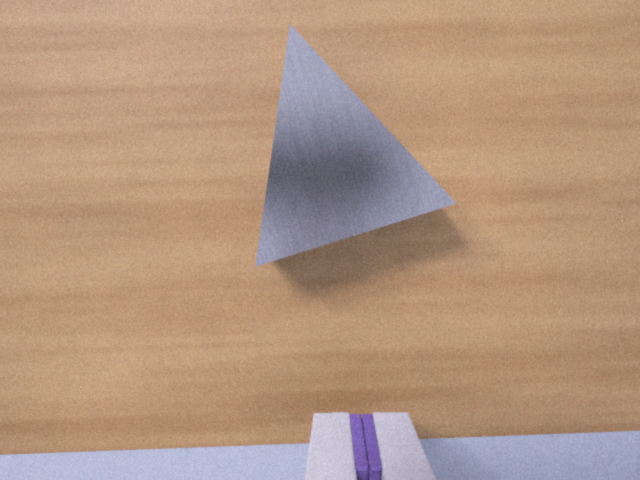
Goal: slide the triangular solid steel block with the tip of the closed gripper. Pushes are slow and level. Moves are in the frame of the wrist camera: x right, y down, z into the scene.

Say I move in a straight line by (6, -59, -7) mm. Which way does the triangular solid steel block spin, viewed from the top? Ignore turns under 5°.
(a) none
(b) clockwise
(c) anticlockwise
c
